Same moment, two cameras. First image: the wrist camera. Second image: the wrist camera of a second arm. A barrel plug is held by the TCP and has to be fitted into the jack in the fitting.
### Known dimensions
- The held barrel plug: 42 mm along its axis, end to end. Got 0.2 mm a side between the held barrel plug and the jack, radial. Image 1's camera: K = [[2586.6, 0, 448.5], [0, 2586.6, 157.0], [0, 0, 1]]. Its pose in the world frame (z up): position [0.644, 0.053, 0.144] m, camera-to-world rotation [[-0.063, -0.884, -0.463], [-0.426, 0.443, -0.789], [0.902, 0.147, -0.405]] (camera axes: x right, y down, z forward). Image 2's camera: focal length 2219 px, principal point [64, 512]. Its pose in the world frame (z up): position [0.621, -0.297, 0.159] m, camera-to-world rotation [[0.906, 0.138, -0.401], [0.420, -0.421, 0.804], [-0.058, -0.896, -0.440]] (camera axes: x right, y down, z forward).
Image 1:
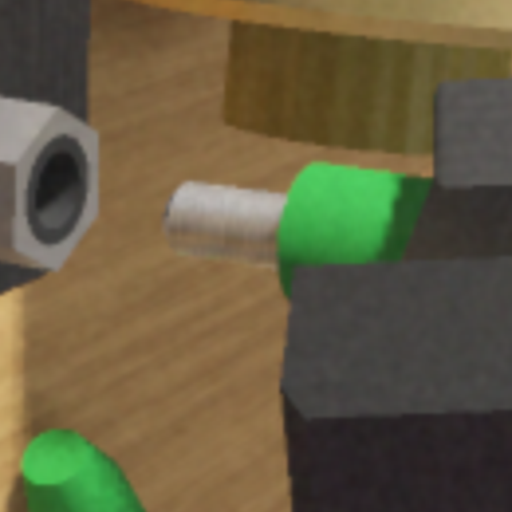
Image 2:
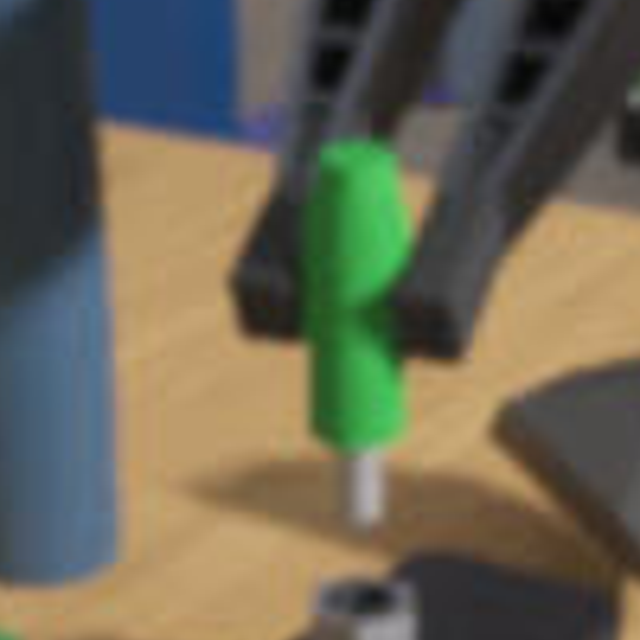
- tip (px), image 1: [176, 217]
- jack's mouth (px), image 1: [57, 190]
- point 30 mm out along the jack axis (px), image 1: [413, 254]
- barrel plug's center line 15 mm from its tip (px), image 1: [359, 242]
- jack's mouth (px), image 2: [361, 598]
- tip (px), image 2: [355, 517]
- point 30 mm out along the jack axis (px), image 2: [361, 350]
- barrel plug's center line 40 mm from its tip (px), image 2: [356, 172]
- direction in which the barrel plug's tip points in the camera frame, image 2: [0.06, 0.87, 0.48]
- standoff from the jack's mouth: 10.2 mm
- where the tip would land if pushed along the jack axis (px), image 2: [355, 598]
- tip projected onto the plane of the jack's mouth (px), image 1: [59, 196]
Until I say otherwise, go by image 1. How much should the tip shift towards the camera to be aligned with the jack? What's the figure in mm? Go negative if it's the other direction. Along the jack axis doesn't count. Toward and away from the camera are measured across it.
0.5
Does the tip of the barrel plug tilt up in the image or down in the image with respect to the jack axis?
down
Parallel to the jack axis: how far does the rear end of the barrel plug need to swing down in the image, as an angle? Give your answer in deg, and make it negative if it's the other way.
2.2
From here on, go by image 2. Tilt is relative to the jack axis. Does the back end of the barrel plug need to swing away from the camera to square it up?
Yes
